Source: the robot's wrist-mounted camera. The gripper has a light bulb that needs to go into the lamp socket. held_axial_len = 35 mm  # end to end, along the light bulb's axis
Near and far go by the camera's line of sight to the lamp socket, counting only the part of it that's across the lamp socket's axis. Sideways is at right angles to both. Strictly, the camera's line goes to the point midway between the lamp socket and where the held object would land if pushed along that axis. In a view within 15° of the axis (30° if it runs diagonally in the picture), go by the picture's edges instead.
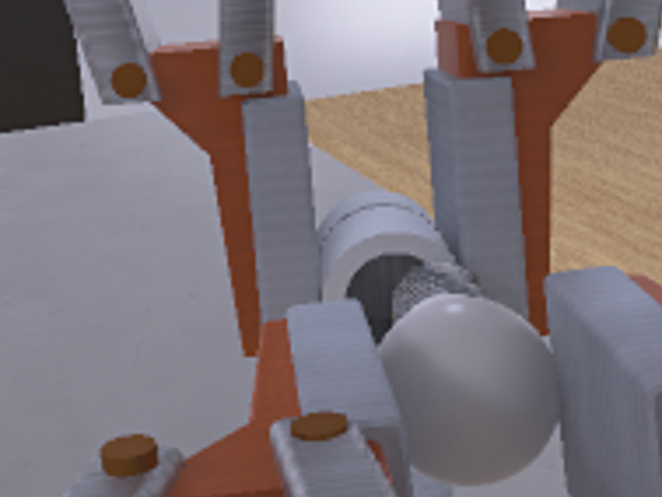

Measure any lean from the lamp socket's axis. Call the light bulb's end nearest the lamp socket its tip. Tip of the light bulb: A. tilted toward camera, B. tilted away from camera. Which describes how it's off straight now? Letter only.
A
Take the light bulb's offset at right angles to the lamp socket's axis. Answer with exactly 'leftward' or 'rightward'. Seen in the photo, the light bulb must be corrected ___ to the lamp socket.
leftward
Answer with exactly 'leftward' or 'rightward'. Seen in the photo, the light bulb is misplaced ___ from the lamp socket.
rightward
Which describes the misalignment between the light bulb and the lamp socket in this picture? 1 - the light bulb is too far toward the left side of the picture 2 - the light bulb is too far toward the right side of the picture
2
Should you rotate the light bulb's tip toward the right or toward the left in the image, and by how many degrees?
Toward the left, 3.2°
